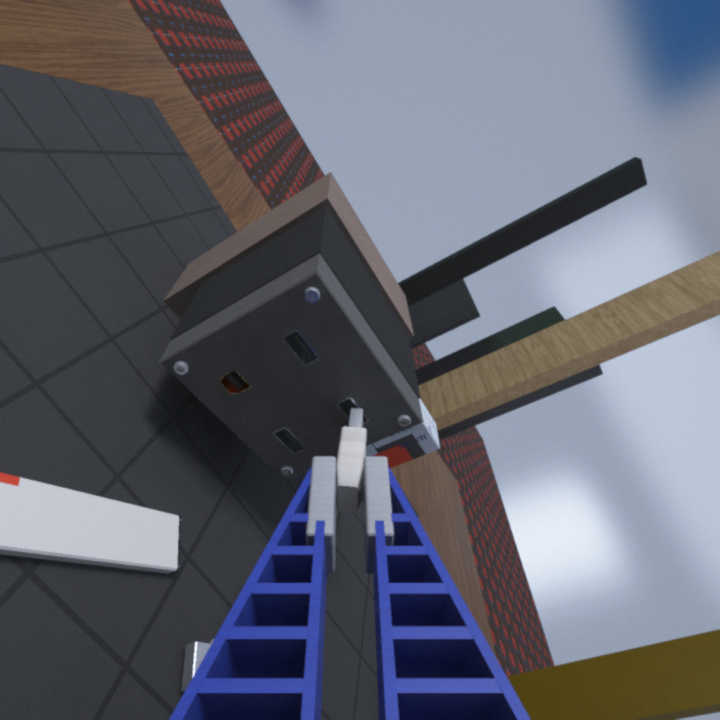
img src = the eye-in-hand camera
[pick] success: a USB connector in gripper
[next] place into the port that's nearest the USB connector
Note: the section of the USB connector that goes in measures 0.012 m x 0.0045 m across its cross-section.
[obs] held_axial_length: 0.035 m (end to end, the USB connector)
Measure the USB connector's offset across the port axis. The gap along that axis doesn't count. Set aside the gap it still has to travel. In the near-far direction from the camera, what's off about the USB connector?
It's too far from the camera.
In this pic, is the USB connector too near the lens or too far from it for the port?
Too far
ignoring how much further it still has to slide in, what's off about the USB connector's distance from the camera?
it's too far
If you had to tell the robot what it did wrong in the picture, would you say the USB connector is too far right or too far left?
I'd say it's too far right.
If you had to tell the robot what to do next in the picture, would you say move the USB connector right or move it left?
I'd say move it left.
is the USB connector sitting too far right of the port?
yes
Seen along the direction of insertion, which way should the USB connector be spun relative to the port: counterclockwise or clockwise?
It should be spun counterclockwise.
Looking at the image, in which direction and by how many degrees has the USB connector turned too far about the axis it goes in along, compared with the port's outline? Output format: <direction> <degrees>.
clockwise 31
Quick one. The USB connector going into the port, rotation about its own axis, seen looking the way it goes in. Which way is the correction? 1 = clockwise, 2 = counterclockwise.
2
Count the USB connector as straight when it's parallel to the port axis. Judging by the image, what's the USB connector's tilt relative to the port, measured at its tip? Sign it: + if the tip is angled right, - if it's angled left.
5°
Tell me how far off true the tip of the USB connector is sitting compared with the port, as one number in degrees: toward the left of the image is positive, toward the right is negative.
-5°
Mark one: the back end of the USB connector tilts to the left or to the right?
left
